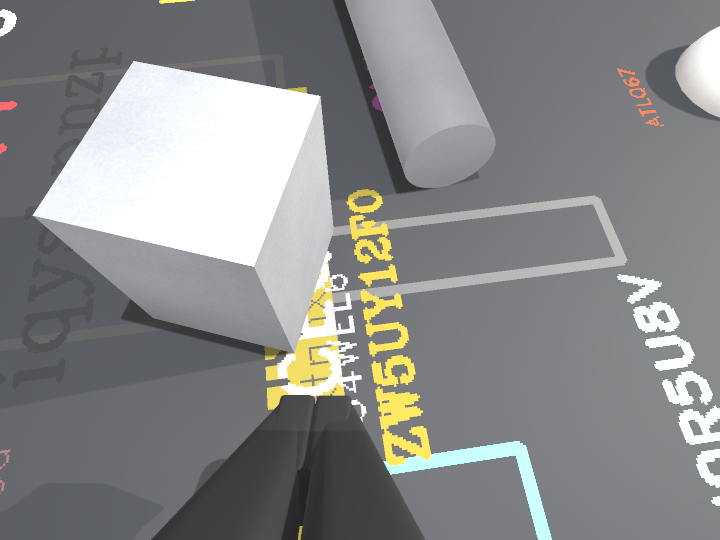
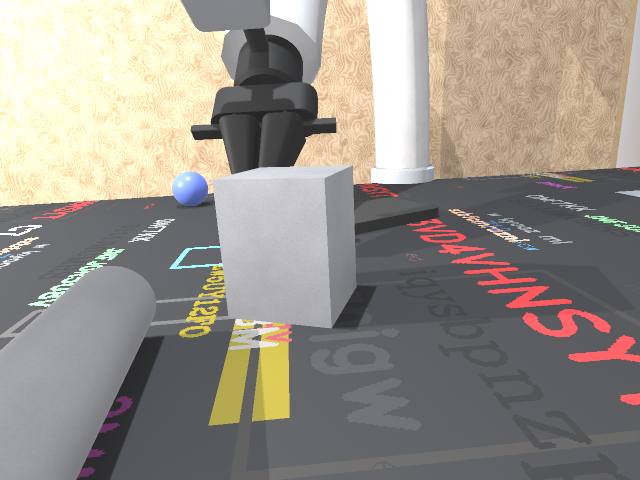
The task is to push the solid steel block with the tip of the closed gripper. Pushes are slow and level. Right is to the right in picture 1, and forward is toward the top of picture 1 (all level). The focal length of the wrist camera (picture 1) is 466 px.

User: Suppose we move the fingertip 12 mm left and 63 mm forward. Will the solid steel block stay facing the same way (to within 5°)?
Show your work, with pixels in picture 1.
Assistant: The push goes from (316, 421) to (282, 192).
In picture 1, it goes mostly up.
The center of mass is at (223, 224). Projected to the push's height, it's at (219, 216).
The push's line passes right of the center of mass.
Pushing up, right of the center of mass, turns it counterclockwise.
Answer: No

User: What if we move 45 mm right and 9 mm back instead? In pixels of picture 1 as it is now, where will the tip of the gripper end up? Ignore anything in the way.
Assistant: (521, 465)

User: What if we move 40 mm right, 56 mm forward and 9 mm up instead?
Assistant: (476, 194)

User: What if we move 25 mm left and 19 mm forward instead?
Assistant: (216, 338)

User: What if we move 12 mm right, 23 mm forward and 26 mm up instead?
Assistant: (371, 281)
